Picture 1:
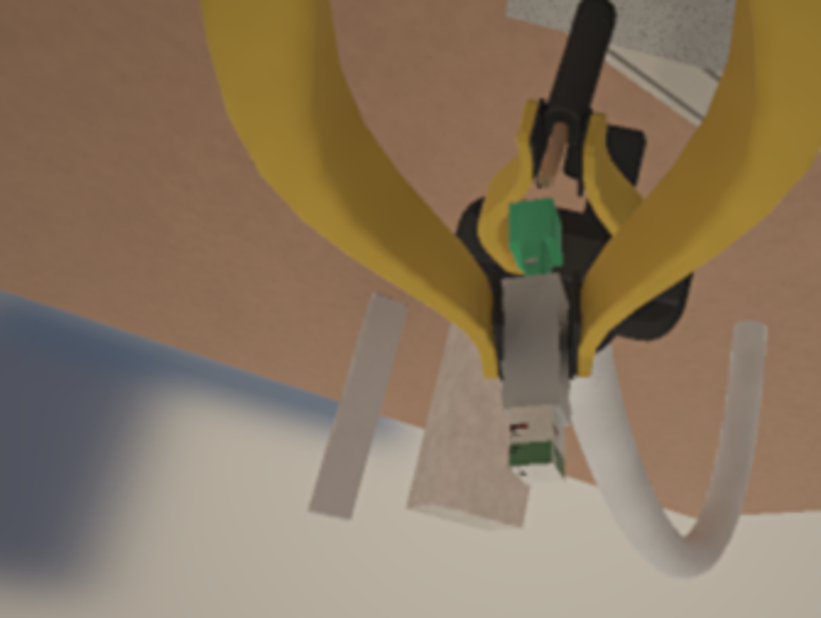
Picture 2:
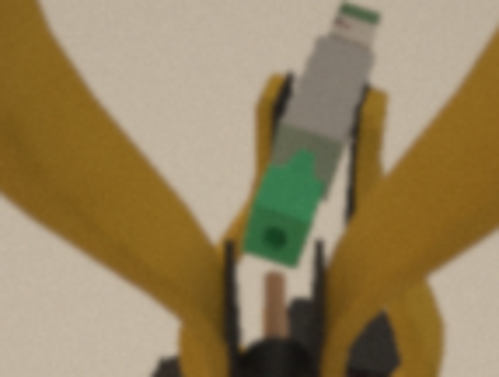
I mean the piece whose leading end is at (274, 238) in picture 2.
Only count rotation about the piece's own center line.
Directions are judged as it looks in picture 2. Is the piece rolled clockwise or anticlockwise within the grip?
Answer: Clockwise

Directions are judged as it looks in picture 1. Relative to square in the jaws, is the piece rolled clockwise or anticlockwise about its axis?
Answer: Anticlockwise
